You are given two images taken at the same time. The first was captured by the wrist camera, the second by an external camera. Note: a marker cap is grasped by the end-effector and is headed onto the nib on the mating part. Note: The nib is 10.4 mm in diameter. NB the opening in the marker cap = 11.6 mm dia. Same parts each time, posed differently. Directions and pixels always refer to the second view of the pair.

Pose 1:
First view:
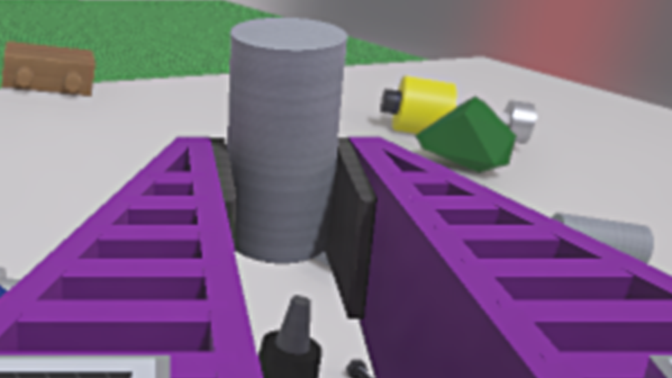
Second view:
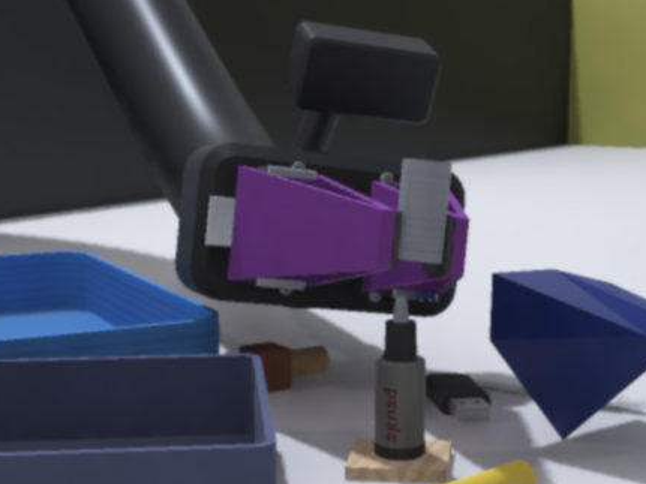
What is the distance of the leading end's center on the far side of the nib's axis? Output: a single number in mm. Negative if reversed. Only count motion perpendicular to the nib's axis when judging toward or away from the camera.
4.1
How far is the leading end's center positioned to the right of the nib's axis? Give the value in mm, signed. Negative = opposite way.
4.8
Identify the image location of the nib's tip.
(401, 296)
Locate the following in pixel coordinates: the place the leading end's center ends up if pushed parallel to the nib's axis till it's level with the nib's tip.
(416, 294)

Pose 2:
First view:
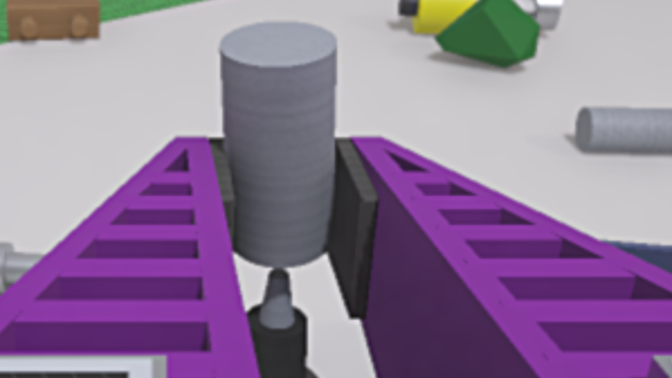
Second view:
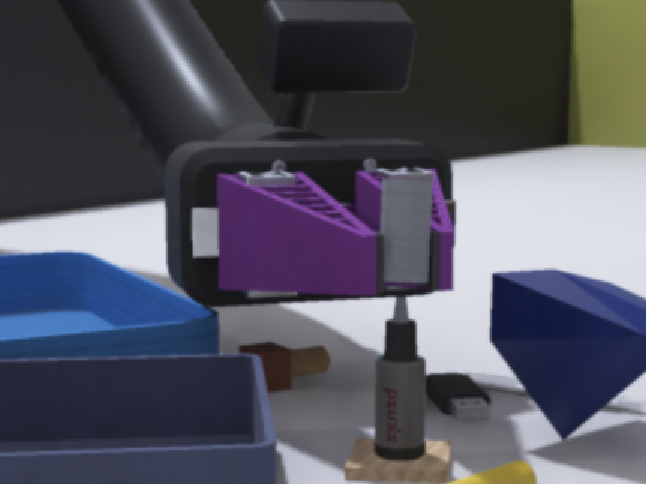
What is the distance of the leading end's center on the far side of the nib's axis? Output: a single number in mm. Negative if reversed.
-1.5
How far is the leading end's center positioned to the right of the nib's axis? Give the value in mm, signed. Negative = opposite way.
0.5
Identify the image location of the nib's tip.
(401, 296)
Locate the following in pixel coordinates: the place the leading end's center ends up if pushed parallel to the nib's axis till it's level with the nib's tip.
(402, 297)

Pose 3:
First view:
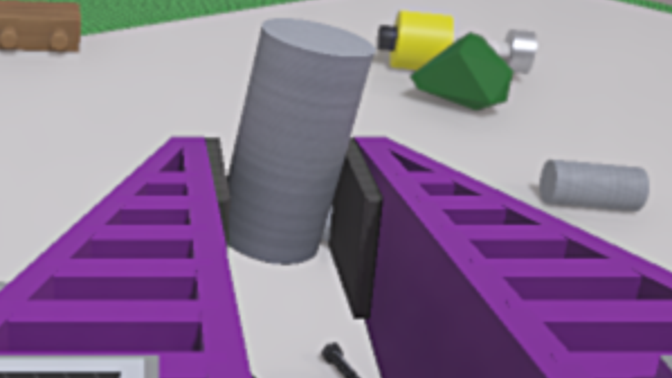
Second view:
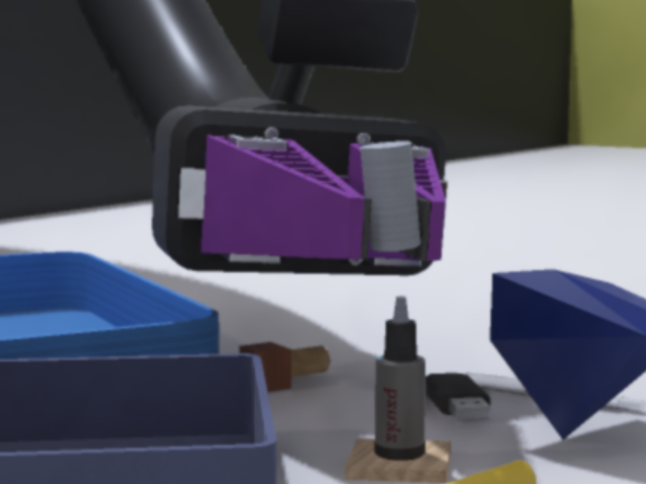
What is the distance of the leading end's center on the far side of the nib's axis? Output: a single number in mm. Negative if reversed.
-4.2
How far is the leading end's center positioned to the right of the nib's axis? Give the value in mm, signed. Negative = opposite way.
-1.8
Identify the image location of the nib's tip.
(401, 296)
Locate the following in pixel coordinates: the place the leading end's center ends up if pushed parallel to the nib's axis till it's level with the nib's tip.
(395, 298)
